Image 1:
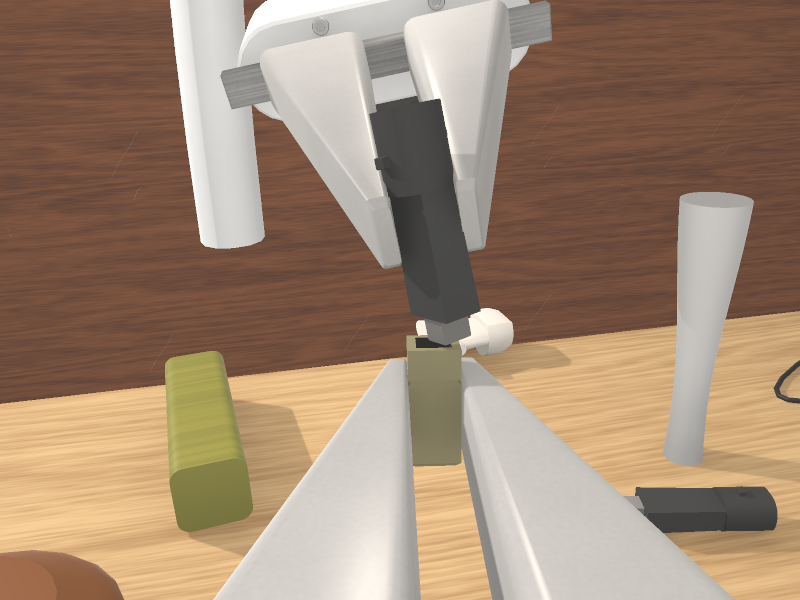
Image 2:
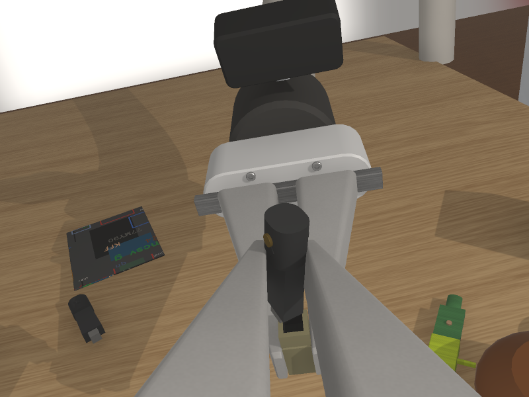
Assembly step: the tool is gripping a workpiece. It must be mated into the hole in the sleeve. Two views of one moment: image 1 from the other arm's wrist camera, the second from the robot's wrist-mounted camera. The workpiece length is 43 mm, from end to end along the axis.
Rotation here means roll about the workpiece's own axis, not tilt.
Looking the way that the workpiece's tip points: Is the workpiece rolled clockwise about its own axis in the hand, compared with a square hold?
No
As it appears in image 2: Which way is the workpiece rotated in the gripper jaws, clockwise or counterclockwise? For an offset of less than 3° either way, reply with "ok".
Counterclockwise
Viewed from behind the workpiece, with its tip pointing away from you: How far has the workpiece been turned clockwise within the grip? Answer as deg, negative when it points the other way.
-29
